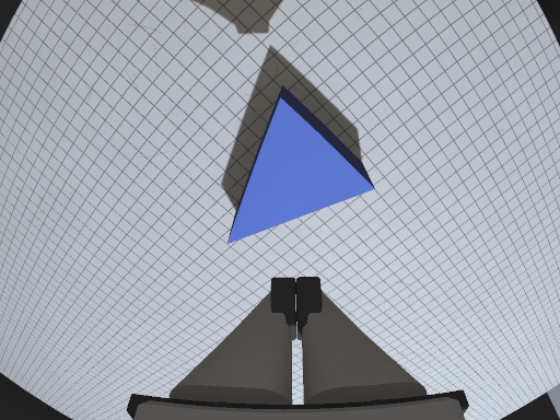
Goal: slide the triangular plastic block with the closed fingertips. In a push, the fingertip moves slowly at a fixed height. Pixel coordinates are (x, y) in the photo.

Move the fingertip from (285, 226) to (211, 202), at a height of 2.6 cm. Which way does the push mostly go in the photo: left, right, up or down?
left

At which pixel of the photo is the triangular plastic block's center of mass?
(292, 167)

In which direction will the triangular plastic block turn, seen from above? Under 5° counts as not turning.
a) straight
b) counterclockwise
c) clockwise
c
